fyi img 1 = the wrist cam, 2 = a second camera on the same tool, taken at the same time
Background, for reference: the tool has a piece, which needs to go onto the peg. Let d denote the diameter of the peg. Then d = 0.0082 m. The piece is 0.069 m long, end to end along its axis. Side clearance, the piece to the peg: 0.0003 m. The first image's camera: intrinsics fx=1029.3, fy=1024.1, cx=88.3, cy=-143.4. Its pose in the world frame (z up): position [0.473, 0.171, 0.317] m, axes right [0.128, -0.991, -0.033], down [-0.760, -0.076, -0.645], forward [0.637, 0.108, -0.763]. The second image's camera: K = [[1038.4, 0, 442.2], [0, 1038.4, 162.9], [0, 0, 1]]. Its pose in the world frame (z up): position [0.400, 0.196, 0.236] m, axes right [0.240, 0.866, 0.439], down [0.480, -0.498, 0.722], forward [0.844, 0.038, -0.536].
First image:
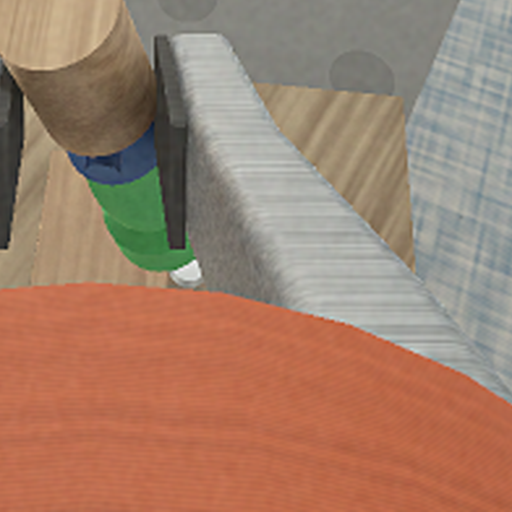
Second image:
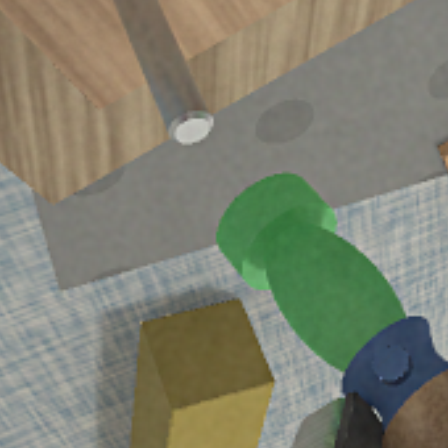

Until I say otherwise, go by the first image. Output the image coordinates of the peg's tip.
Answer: x=188, y=264
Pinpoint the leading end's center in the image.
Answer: x=163, y=221
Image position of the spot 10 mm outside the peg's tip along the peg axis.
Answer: x=191, y=246
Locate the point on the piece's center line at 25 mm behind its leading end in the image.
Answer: x=131, y=159
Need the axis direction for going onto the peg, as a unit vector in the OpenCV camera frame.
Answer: [0.03, 0.65, 0.76]
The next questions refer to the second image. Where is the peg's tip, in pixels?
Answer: x=192, y=131
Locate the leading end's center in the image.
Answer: x=263, y=215
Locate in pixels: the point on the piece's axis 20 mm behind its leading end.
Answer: x=332, y=295
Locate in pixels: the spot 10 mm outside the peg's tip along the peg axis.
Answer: x=210, y=171
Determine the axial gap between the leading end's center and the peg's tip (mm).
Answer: 24.5
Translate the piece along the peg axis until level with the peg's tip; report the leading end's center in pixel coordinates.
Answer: x=215, y=112
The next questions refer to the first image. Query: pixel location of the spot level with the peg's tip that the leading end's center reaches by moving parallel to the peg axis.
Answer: x=160, y=268
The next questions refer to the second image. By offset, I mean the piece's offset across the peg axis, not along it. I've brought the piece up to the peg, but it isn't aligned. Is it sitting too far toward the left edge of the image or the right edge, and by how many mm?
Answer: The right edge, 5.0 mm
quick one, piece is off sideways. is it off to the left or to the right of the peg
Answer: to the right
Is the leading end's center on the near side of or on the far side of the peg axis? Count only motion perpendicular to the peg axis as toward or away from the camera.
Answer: near side
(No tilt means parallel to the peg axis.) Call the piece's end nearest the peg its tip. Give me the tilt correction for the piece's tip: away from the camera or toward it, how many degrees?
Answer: Toward the camera, 2°
